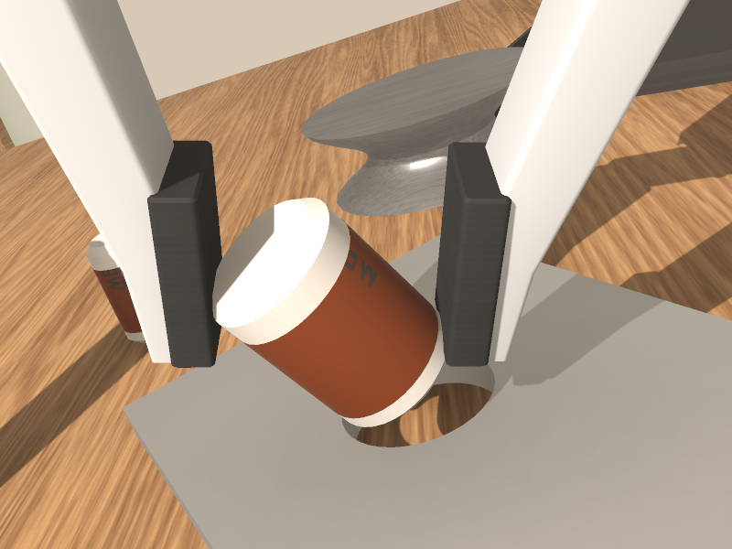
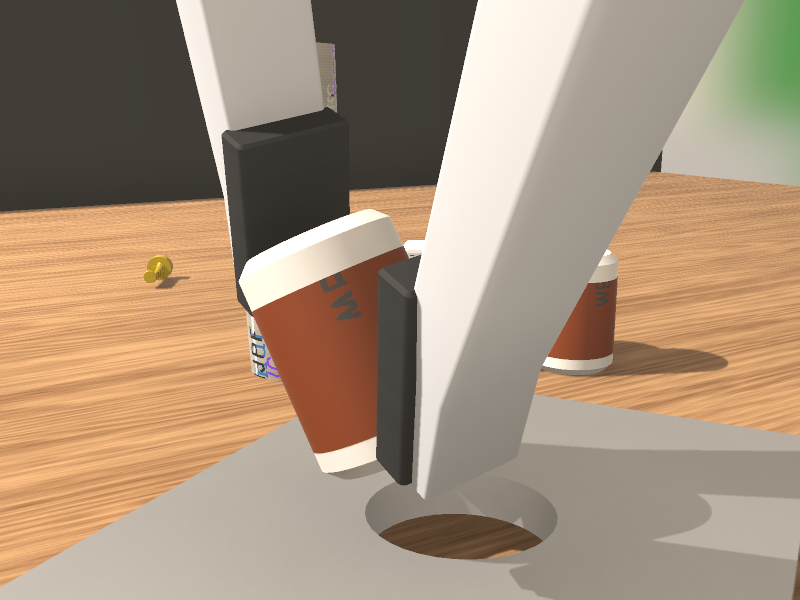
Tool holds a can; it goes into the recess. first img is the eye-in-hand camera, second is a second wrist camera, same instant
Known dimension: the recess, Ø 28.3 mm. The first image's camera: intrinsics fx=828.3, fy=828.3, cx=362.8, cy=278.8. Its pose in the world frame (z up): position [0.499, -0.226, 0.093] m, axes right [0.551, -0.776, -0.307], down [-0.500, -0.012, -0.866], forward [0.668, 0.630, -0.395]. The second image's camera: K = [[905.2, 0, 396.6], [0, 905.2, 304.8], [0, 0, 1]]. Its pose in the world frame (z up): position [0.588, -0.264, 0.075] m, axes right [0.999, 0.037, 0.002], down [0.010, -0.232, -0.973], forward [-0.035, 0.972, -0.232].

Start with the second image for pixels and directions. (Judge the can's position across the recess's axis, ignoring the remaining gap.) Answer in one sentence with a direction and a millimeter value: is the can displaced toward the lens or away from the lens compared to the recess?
It is displaced 5.7 mm toward the lens.

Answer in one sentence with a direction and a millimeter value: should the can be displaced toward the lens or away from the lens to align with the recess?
It should be displaced 5.7 mm away from the lens.

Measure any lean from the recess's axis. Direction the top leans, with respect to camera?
Away from the camera.

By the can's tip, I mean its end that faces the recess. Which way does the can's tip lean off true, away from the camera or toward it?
Toward

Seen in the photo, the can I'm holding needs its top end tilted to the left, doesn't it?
No

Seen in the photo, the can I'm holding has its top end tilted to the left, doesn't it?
Yes

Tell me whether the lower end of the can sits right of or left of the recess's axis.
left
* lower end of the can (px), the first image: (398,370)
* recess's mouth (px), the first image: (416,395)
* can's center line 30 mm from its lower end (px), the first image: (269,261)
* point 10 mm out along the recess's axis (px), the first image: (400,349)
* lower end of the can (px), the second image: (402,448)
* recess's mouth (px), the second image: (460,511)
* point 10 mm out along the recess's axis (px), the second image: (461,447)
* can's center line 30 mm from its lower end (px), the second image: (315,250)
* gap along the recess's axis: 12.0 mm
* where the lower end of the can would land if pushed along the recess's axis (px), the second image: (402,528)
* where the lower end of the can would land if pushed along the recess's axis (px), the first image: (418,429)

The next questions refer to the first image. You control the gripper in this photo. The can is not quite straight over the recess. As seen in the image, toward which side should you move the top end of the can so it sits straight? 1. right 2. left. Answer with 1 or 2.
1

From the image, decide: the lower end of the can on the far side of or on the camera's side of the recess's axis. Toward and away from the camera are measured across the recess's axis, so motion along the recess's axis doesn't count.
camera's side

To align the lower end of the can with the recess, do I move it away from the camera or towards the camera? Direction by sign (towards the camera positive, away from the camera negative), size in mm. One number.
-10.1
